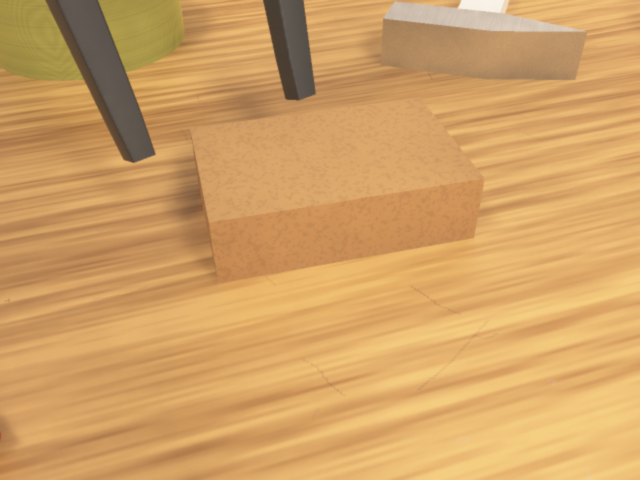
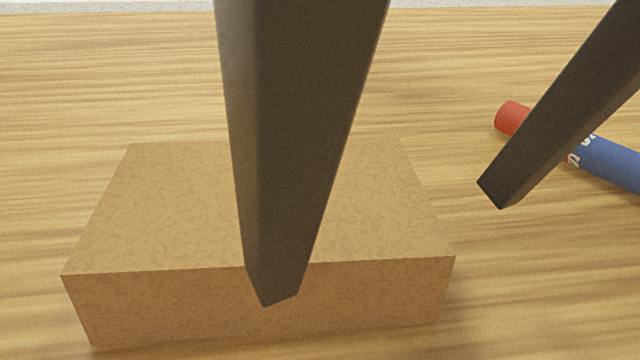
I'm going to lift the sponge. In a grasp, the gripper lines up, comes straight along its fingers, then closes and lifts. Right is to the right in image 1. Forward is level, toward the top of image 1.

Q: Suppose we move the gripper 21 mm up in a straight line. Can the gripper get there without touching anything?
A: Yes.

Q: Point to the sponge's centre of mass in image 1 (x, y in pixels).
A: [328, 181]
